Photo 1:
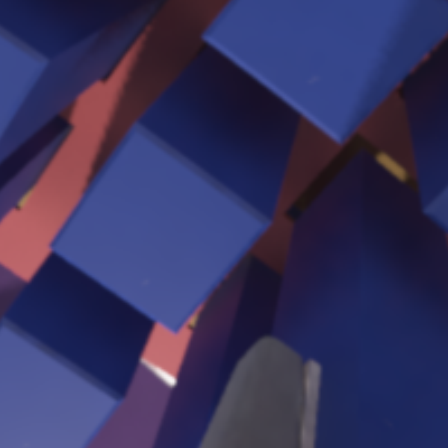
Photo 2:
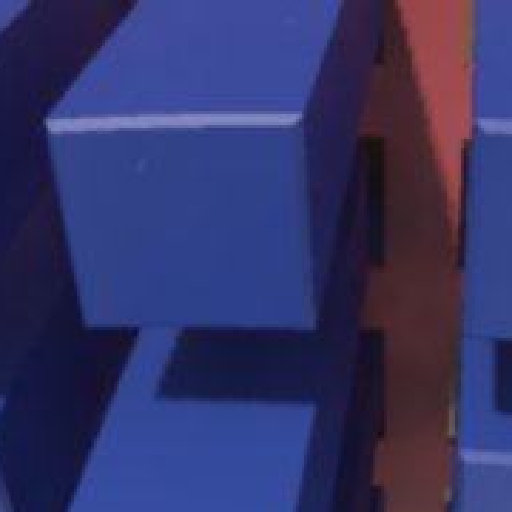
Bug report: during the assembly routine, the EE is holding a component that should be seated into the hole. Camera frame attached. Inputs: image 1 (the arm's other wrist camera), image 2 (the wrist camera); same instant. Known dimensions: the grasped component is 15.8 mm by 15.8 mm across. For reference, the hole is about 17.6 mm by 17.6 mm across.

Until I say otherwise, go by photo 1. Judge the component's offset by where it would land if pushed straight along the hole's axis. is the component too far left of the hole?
no
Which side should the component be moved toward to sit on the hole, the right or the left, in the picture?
left
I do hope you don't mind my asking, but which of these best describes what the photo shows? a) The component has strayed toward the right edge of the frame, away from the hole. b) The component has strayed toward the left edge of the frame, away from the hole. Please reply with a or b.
a
